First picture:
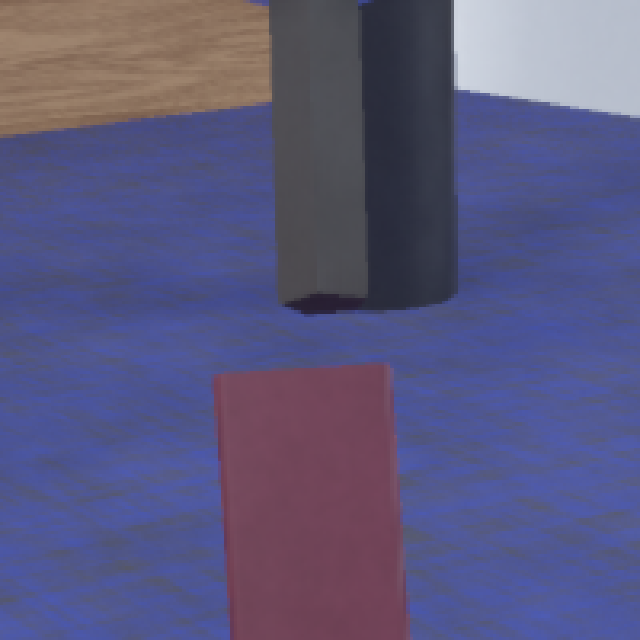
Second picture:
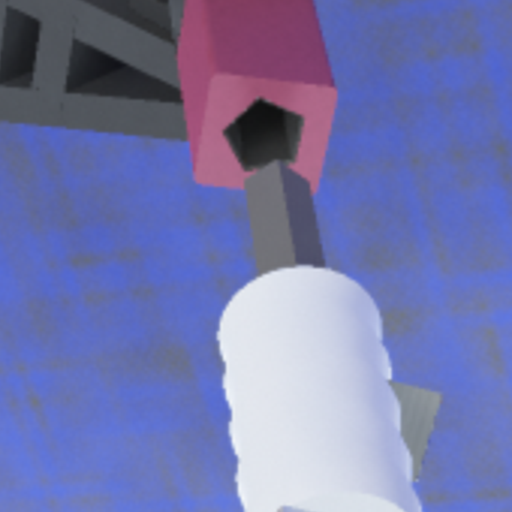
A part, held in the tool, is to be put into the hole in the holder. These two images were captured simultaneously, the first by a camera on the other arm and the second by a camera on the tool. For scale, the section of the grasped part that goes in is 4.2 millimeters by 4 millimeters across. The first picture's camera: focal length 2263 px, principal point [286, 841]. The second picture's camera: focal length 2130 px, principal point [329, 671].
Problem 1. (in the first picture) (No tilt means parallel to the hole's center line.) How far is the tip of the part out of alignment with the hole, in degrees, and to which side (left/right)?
2 degrees, left
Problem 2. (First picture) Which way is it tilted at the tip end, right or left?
left
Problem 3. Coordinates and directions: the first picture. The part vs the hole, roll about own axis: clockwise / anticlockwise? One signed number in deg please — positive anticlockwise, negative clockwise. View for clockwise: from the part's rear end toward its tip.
-11
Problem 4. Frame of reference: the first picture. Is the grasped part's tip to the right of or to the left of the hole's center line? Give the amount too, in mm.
1.4 mm right
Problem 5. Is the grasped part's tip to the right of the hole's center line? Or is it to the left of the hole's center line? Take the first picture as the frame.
Right
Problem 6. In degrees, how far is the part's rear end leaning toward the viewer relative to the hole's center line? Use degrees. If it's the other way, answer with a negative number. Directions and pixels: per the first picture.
0
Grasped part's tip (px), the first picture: [325, 304]
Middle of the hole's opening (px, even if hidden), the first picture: [300, 388]
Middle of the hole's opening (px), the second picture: [265, 136]
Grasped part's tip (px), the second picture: [275, 188]
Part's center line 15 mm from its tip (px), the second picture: [299, 330]
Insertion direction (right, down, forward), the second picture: [-0.12, -0.68, 0.72]
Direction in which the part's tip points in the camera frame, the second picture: [-0.11, -0.71, 0.70]
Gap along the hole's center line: 3.9 mm
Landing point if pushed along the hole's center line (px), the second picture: [269, 157]
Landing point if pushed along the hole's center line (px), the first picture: [331, 388]
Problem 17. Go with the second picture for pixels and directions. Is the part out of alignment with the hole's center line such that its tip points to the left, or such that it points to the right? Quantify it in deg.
1° right
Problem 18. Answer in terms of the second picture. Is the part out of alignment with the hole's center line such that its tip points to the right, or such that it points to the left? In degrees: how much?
1° right
